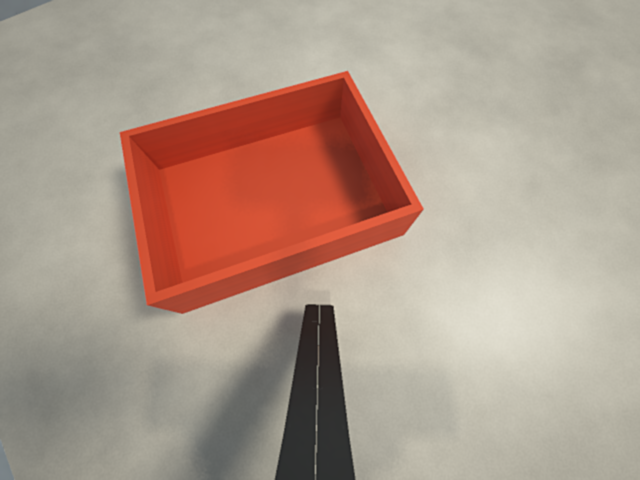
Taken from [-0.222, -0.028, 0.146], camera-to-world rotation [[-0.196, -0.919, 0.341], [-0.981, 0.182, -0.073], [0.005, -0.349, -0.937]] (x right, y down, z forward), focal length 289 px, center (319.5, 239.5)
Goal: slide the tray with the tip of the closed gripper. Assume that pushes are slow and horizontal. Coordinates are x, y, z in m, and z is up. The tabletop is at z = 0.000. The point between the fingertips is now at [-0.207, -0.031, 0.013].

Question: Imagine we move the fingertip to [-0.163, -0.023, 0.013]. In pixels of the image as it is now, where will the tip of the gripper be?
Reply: [285, 226]

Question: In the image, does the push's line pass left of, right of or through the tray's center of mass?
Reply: Through it

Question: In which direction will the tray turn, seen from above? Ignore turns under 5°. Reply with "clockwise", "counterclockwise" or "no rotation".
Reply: no rotation
